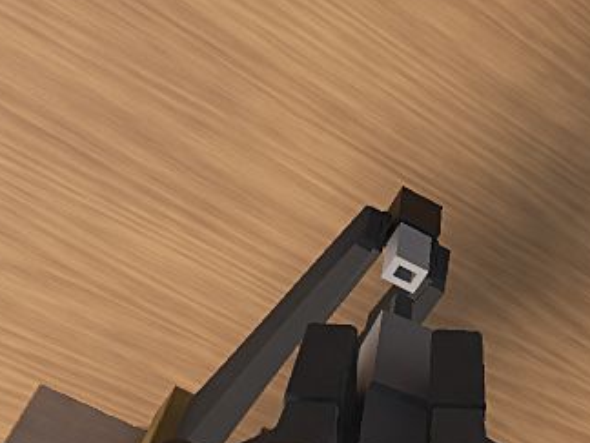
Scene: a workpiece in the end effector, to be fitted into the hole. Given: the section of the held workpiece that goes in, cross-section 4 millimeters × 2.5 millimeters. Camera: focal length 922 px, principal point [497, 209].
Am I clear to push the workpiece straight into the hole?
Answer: Not yet. Turn the workpiece 3 deg clockwise, as seen from its tail end. Then push it straight in.
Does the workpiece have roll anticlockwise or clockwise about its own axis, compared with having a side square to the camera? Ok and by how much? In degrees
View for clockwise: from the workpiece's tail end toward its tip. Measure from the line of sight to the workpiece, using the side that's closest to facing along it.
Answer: Hard to tell from this view: somewhere between 38 deg clockwise and 9 deg clockwise. I'd look again from closer, or from another side.
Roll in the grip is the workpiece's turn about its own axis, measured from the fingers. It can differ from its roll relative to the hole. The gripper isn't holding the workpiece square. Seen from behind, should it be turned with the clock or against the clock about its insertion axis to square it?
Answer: It should be turned against the clock.
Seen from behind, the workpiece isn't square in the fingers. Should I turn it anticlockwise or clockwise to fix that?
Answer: anticlockwise
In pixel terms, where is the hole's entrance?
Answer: [404, 274]
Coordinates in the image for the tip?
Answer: [402, 299]
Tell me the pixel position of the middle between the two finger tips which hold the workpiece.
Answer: [392, 388]
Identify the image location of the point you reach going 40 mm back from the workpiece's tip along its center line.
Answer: [388, 429]
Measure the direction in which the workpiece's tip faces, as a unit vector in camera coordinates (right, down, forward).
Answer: [-0.03, -0.49, 0.87]
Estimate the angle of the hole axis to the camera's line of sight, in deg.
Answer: 33 deg
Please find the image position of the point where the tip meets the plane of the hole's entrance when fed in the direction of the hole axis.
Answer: [405, 274]
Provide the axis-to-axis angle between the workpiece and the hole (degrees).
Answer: 1 deg
